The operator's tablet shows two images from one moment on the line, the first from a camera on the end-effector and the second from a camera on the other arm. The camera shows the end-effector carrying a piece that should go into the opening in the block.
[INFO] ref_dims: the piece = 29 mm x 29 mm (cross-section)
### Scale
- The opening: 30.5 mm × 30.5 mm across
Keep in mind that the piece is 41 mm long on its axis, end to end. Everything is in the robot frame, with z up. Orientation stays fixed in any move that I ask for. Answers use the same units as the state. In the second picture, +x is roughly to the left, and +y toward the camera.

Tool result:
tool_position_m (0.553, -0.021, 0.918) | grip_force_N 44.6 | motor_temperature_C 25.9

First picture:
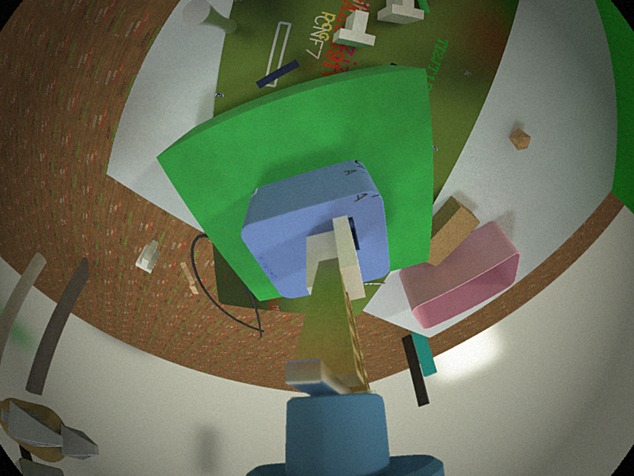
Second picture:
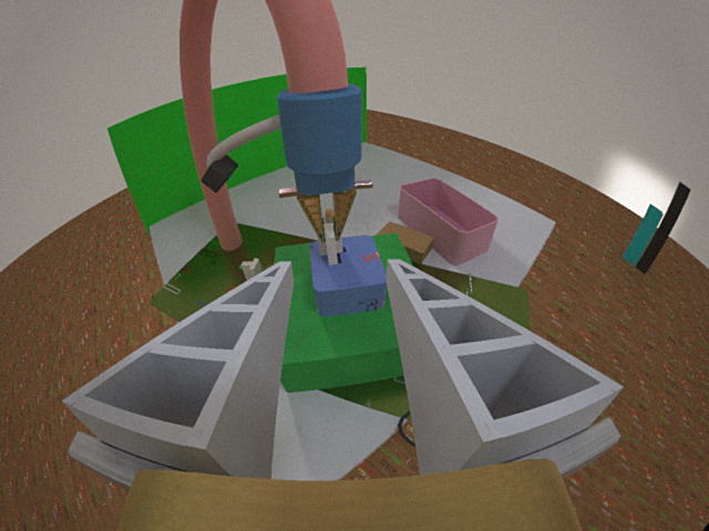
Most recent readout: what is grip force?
44.6 N
